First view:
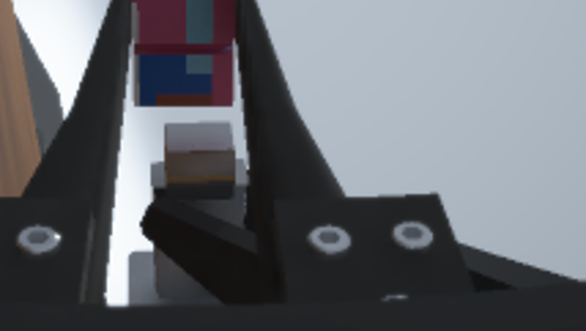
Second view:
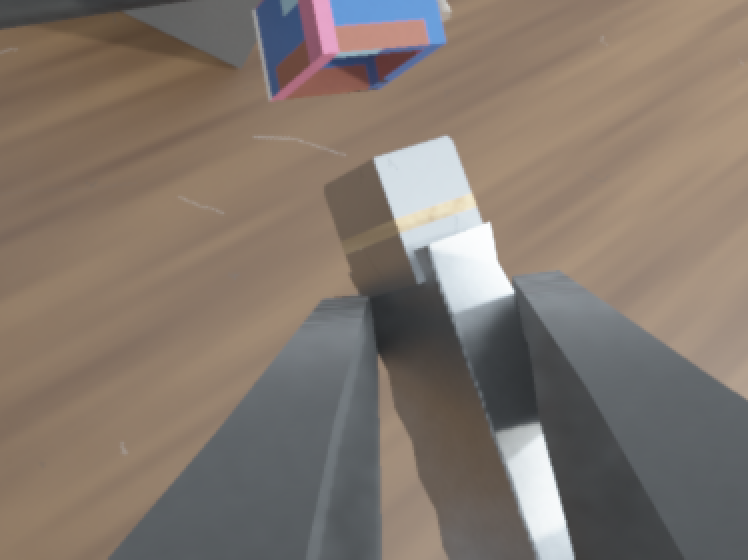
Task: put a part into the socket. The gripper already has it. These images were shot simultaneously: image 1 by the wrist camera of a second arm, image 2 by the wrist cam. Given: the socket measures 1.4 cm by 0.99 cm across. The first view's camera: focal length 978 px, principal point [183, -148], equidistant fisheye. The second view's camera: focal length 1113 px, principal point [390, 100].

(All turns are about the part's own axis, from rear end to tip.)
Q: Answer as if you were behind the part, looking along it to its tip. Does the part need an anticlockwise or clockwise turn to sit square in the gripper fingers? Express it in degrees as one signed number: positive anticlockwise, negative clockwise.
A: 29

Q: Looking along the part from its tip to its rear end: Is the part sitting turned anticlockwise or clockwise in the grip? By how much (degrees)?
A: Anticlockwise, 29 deg

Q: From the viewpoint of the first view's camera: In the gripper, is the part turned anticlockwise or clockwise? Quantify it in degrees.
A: Anticlockwise, 29 deg

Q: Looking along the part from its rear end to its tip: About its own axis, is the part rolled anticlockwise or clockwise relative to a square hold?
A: Clockwise
